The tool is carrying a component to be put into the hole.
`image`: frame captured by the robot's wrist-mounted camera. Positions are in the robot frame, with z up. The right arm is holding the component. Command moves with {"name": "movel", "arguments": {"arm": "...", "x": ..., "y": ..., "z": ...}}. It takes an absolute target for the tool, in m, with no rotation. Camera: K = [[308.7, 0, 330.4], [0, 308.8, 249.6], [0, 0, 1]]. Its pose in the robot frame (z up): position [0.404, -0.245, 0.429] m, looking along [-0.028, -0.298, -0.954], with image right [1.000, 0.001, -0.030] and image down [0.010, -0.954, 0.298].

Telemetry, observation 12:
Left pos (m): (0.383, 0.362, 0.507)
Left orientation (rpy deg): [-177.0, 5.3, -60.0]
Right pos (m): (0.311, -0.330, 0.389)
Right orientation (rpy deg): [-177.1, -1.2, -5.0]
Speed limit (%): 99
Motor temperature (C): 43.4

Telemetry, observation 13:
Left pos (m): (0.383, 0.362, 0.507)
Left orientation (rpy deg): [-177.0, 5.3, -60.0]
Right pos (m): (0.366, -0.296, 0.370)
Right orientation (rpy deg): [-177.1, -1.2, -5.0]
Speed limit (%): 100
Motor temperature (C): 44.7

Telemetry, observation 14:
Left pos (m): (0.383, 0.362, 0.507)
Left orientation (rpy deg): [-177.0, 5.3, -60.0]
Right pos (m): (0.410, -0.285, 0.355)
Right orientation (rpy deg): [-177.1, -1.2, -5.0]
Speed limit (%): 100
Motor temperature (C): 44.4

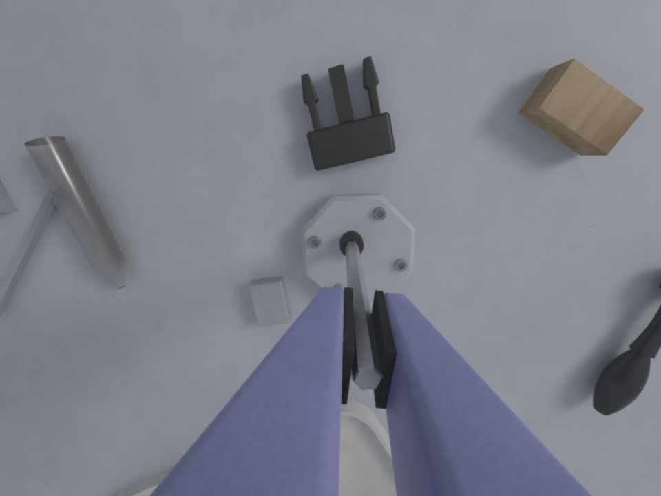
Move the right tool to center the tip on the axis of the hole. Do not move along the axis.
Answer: {"name": "movel", "arguments": {"arm": "right", "x": 0.410, "y": -0.285, "z": 0.355}}

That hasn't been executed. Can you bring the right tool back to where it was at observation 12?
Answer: {"name": "movel", "arguments": {"arm": "right", "x": 0.311, "y": -0.330, "z": 0.389}}
